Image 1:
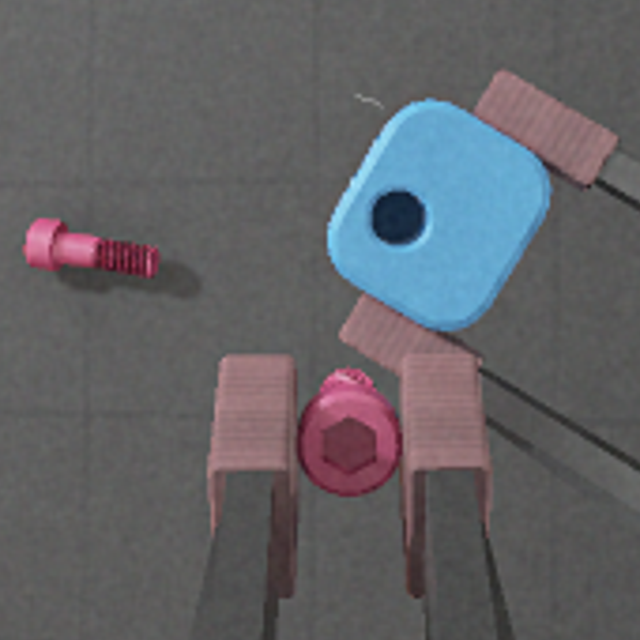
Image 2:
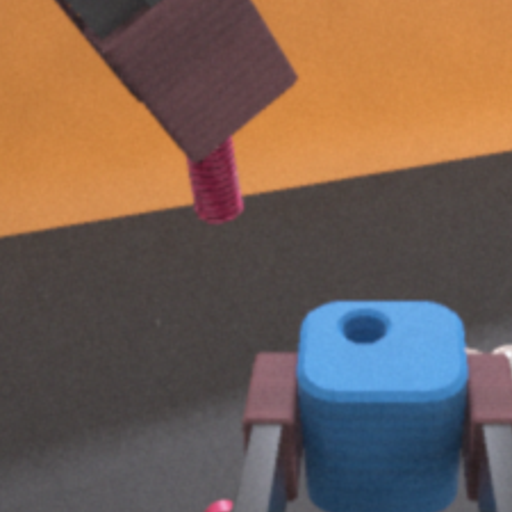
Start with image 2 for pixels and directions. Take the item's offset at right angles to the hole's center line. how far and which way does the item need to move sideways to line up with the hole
24.1 mm right

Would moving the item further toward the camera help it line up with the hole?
No
